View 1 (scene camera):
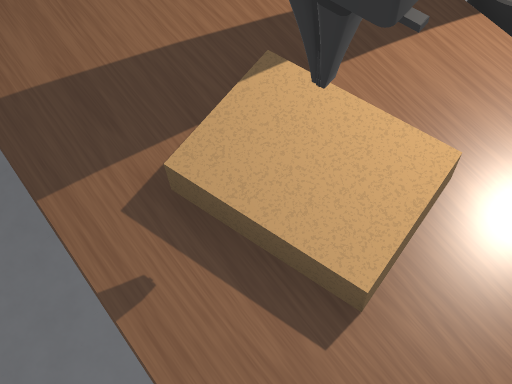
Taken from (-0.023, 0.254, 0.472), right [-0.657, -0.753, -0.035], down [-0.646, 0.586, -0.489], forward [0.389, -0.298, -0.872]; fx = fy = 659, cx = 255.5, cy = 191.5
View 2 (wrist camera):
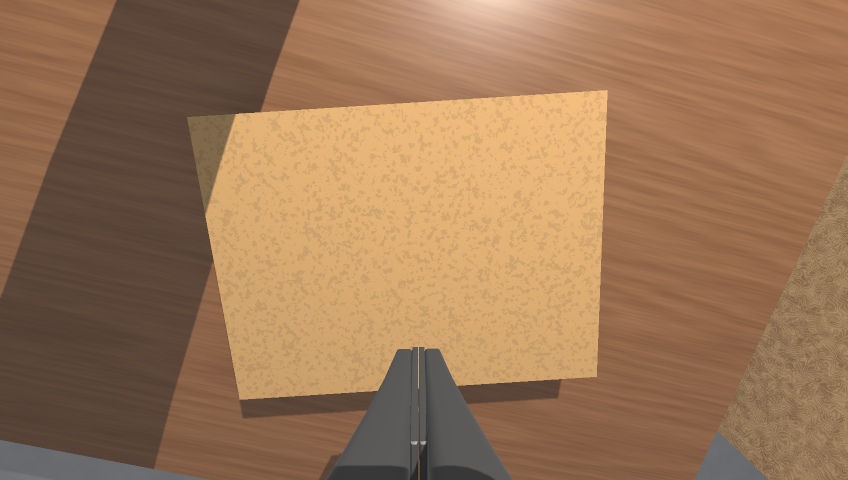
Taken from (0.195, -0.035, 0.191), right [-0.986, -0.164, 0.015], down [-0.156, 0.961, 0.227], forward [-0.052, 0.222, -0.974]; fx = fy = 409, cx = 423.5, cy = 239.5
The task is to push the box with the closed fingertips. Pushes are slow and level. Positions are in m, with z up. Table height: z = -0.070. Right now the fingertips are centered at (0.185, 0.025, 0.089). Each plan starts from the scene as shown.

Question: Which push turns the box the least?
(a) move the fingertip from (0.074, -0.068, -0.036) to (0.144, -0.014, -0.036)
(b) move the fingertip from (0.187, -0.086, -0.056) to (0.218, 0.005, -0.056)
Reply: (a)

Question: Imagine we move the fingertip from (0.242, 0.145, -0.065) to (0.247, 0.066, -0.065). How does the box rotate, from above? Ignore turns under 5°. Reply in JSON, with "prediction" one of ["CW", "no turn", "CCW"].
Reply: {"prediction": "CW"}

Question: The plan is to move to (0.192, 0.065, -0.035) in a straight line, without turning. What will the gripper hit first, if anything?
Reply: The box

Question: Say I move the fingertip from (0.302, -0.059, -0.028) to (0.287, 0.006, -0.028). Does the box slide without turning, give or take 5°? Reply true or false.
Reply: false

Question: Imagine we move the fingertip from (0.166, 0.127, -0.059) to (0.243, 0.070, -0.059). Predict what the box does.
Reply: It slides, and turns clockwise by about 25° (seen from above).

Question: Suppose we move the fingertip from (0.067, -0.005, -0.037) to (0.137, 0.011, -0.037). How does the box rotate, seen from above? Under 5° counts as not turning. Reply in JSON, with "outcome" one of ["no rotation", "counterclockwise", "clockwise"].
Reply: {"outcome": "no rotation"}

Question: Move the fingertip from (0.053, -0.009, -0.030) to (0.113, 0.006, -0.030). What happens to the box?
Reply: It slides along with almost no turn.

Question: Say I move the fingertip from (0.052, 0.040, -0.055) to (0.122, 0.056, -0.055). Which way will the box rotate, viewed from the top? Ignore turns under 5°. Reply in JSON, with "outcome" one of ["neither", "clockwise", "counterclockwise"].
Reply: {"outcome": "clockwise"}

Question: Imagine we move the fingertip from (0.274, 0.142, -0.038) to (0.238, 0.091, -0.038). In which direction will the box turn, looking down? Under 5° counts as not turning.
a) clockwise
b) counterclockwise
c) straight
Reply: a

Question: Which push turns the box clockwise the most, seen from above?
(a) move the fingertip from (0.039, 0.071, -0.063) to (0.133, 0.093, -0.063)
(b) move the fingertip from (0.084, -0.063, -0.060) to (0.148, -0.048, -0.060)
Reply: (a)

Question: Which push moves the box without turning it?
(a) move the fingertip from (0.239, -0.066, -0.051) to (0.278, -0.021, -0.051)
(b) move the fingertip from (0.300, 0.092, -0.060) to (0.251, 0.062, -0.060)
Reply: (b)

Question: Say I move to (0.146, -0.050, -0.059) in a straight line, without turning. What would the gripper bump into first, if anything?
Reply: The box

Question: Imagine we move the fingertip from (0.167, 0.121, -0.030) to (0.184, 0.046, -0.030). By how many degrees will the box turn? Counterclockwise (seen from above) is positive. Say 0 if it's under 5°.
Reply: 0

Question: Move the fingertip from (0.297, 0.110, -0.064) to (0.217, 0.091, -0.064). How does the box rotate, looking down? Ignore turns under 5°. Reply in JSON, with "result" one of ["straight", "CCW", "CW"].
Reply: {"result": "CCW"}

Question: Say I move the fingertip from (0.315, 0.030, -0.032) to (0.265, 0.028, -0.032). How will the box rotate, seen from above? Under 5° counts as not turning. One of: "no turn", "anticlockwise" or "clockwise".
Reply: no turn
